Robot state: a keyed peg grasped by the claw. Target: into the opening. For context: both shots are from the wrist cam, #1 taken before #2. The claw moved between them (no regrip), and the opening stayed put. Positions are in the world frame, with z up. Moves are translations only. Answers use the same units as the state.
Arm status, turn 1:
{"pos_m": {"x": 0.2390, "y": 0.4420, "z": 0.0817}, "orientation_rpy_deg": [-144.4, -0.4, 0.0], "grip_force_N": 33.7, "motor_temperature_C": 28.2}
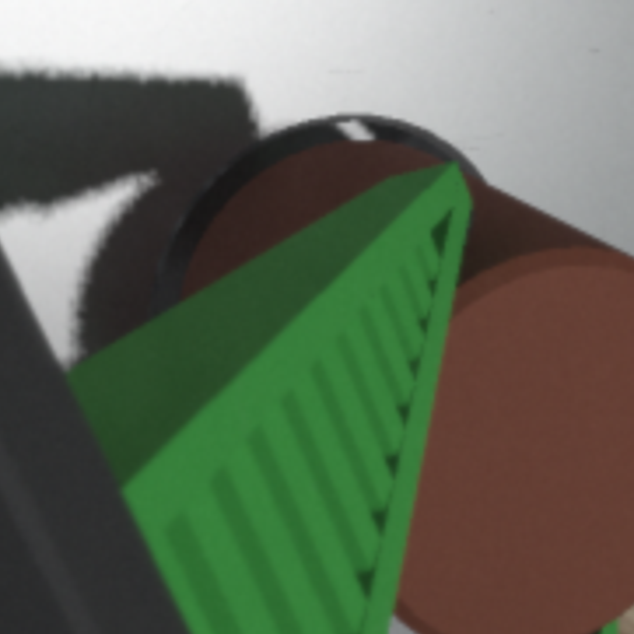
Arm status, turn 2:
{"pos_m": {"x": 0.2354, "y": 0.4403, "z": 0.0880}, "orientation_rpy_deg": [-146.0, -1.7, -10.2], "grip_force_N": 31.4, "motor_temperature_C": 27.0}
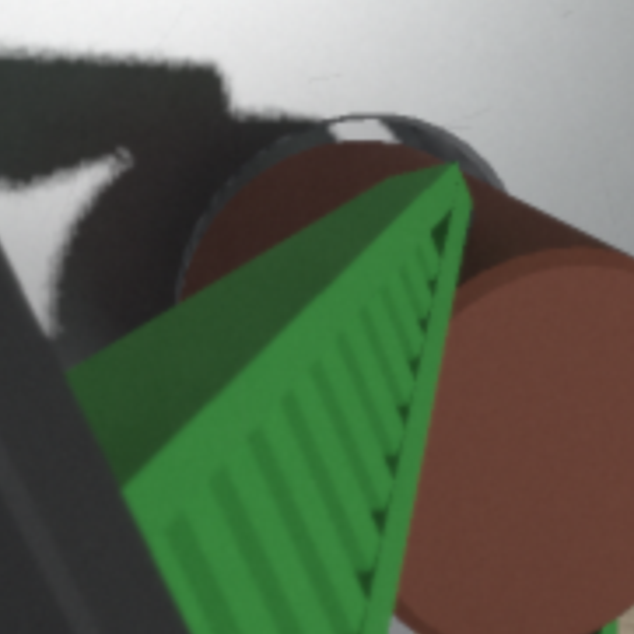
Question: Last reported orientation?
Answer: [-146.0, -1.7, -10.2]
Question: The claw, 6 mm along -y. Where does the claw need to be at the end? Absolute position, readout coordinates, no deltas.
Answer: {"x": 0.2354, "y": 0.4343, "z": 0.0880}
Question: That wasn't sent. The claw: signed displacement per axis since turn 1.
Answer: {"x": -0.0036, "y": -0.0017, "z": 0.0063}
